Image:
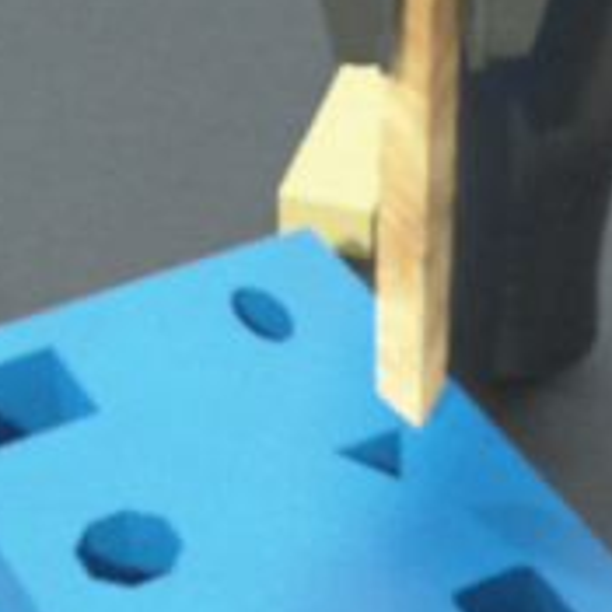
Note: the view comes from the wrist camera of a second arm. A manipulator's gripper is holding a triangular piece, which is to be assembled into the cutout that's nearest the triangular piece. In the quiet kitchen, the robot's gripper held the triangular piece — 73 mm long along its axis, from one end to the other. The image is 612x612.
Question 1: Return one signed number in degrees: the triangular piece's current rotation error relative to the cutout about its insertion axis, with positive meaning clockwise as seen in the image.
24
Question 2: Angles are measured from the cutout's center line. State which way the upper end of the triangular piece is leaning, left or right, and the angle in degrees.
Left, 2 degrees
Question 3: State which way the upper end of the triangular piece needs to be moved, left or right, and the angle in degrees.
Right, 2 degrees
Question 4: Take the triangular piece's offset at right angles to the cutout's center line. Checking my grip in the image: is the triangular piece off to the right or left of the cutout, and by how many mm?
Right, 4 mm
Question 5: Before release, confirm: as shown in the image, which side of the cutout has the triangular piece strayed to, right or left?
Right
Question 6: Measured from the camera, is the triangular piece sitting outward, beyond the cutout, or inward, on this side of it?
Inward
